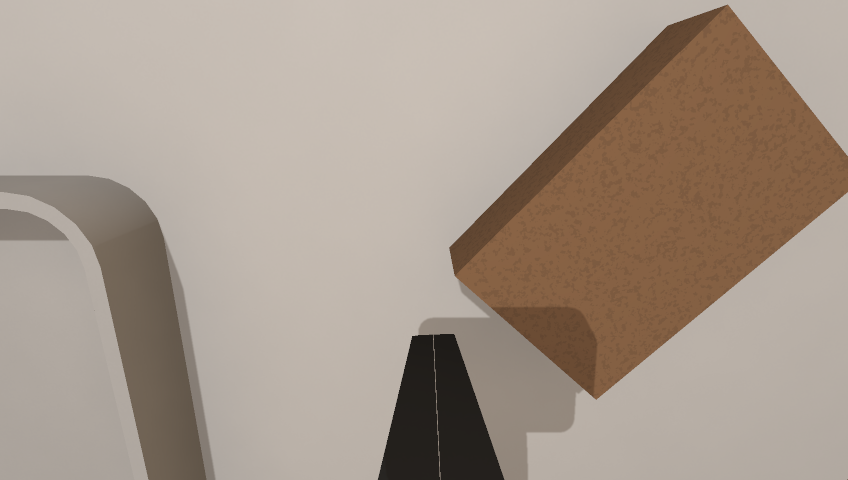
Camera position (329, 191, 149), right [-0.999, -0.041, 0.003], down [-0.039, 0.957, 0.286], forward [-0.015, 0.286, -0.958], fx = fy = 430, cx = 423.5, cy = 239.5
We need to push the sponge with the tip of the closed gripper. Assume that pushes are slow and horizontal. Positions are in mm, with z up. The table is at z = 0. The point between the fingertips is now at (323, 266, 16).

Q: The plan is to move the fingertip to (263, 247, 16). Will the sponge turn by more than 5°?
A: Yes.

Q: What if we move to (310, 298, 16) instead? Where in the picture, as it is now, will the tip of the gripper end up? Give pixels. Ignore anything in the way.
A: (463, 418)

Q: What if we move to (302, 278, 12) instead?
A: (487, 364)
